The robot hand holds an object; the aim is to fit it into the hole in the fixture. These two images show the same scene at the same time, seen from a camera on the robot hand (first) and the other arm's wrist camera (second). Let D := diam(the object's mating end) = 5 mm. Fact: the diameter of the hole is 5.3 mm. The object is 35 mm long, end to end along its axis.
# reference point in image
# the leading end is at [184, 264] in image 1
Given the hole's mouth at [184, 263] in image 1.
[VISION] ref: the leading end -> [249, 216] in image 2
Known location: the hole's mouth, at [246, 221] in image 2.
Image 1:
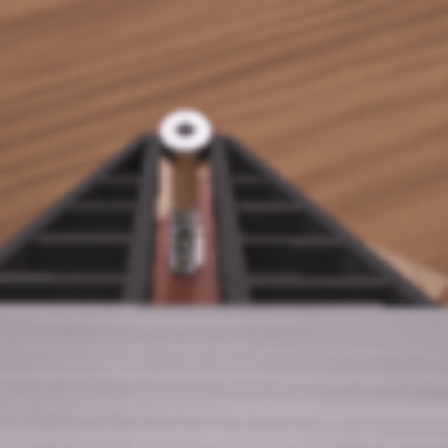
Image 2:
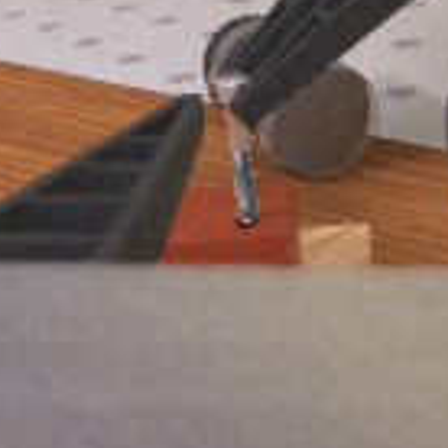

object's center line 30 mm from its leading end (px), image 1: [185, 151]
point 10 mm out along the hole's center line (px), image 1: [184, 229]
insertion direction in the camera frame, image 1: [0.00, 0.71, 0.71]
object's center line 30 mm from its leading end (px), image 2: [234, 99]
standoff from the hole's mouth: 1.0 mm
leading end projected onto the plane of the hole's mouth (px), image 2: [249, 220]
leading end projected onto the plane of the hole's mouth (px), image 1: [184, 267]

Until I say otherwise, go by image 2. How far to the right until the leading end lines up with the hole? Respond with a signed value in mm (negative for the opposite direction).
-0.8

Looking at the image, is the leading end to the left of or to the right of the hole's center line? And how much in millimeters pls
right, 0.8 mm
